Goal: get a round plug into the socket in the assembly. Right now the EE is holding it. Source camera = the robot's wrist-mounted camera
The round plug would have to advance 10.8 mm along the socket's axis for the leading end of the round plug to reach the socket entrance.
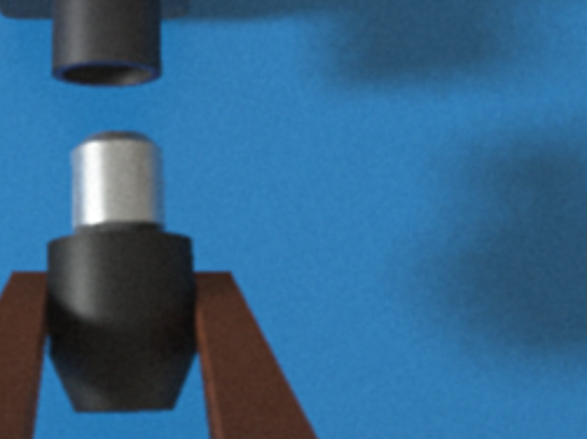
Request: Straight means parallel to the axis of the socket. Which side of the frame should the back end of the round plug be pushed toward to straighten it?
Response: Left

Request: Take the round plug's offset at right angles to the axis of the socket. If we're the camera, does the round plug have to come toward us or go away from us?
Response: away from us

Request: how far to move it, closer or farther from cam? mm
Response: farther, 8 mm

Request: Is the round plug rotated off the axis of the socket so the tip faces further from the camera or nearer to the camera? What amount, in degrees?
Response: Further, 4 degrees

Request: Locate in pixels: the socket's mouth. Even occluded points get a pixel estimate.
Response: [106, 74]

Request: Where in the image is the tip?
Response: [117, 138]

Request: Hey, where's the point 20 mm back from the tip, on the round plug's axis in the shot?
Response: [121, 290]

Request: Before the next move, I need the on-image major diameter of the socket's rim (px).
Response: 90 px

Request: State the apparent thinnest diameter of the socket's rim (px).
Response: 22 px

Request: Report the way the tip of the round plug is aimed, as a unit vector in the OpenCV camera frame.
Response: [-0.03, -0.93, 0.36]

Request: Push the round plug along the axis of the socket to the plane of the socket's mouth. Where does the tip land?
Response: [117, 61]
